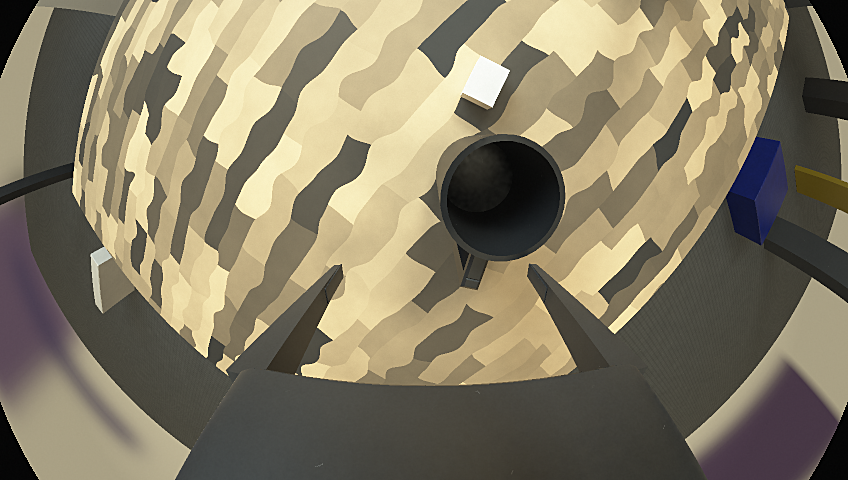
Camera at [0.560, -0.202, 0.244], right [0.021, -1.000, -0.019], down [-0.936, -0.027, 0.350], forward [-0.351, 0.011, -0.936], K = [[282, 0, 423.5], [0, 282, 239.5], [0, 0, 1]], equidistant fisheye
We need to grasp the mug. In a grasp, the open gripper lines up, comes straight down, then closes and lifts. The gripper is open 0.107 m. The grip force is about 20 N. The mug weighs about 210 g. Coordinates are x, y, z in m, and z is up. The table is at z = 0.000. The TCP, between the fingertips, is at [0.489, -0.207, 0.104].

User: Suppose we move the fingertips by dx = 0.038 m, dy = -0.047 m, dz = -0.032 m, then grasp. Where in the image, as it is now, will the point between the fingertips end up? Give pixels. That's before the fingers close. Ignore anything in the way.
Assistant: [509, 196]

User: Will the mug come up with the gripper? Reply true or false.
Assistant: true

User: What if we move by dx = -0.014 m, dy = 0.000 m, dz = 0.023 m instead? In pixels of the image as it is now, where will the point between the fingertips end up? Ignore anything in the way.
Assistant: [435, 316]

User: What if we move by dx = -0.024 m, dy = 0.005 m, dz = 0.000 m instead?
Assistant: [425, 307]

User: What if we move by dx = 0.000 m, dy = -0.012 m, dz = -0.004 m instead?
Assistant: [456, 268]

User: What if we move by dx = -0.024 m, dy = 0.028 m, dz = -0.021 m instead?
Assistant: [391, 288]
